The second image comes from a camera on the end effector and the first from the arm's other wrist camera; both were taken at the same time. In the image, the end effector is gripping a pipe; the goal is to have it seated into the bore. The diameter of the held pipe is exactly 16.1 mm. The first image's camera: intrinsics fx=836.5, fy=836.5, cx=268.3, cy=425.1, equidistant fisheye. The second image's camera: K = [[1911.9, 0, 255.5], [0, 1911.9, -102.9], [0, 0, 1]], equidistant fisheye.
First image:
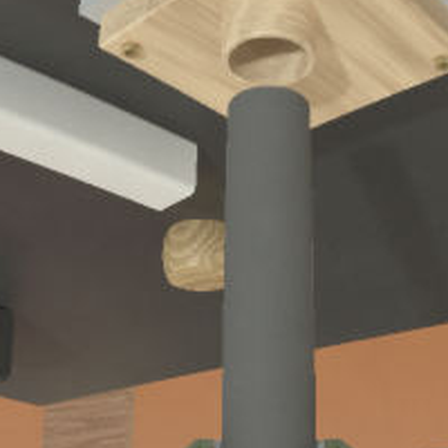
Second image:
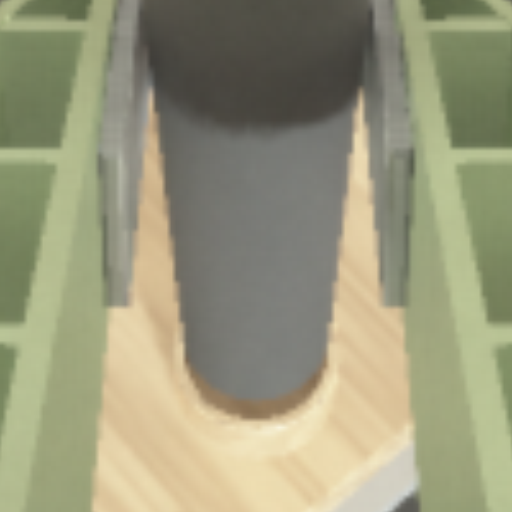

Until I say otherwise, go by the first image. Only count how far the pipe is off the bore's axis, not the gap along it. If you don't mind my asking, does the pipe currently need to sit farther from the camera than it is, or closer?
farther
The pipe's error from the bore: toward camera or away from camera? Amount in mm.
Toward camera, 1 mm.
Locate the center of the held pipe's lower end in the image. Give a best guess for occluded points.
(268, 108)
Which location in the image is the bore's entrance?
(268, 61)
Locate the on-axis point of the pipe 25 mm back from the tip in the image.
(268, 221)
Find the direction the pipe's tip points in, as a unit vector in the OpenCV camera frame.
[0.00, -0.98, 0.21]
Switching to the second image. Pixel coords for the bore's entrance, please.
(256, 351)
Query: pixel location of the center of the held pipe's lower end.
(255, 329)
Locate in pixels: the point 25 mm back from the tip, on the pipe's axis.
(255, 254)
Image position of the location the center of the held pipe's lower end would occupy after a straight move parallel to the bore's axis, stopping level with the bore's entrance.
(255, 362)
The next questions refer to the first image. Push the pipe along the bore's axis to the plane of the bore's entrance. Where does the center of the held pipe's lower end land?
(268, 57)
